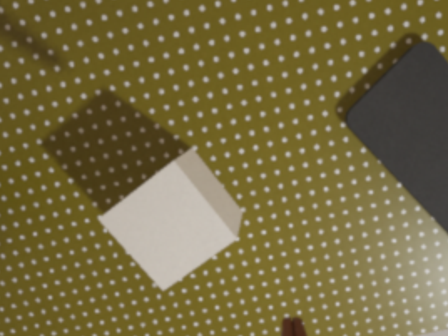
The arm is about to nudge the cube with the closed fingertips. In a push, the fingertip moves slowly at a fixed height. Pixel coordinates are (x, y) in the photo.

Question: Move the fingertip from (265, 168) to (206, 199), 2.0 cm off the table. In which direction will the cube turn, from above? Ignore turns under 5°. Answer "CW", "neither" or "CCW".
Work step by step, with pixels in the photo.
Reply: In the photo, it goes mostly left.
The center of mass is at (178, 215). Projected to the push's height, it's at (181, 211).
The push's line passes through the center of mass.
Pushing left, through the center of mass, slides it with almost no turn.
Answer: neither
